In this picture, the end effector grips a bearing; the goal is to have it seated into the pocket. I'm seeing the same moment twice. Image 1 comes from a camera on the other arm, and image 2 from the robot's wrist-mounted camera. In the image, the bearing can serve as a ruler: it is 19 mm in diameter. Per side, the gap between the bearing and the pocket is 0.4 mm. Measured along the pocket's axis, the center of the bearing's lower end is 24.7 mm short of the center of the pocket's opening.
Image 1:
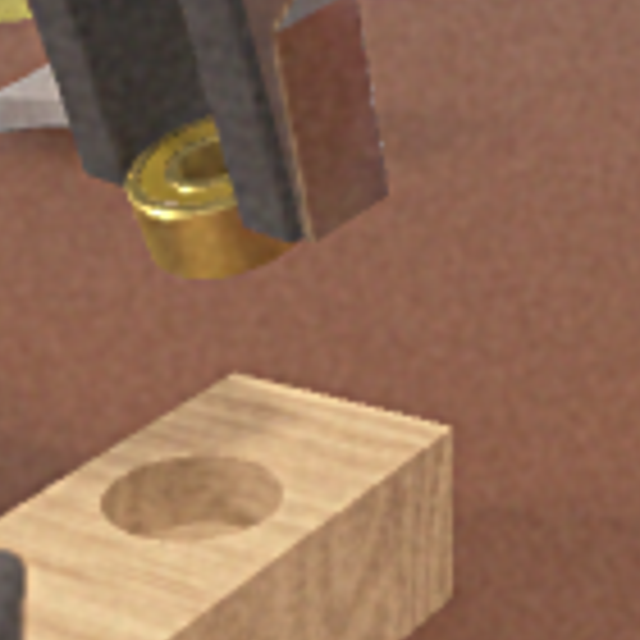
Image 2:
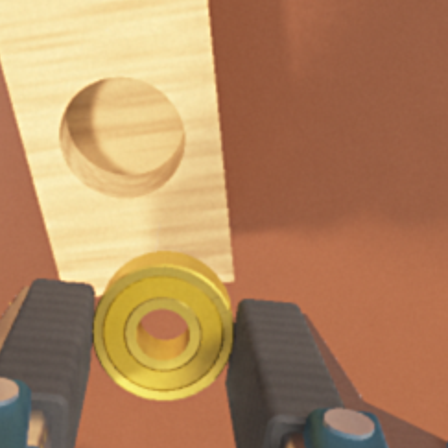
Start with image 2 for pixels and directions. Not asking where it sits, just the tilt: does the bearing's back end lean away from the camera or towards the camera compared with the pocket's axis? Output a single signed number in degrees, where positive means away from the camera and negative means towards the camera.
-19

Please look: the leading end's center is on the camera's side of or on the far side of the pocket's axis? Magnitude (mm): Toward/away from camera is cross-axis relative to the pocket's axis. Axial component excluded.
far side, 15 mm

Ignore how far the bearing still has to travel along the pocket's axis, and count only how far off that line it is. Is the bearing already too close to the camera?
No

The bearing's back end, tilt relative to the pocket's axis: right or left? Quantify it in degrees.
left, 3°

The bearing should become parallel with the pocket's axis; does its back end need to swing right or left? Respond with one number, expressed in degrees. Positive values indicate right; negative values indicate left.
3

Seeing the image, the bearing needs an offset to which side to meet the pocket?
The left

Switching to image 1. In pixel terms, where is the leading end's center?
(233, 224)

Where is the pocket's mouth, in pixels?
(192, 496)

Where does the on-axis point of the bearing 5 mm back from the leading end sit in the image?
(220, 188)

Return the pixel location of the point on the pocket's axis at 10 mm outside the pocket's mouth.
(185, 412)

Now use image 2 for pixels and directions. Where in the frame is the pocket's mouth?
(122, 140)

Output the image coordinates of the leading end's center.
(165, 316)

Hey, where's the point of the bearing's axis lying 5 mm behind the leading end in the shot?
(163, 326)

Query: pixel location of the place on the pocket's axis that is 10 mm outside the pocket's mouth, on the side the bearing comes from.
(117, 168)

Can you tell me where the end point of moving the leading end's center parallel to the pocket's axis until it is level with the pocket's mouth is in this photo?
(168, 230)

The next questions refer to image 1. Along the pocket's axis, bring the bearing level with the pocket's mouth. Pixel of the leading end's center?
(245, 427)

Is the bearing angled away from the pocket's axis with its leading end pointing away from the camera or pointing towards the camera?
away

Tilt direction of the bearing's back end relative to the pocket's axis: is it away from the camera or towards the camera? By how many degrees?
towards, 14°
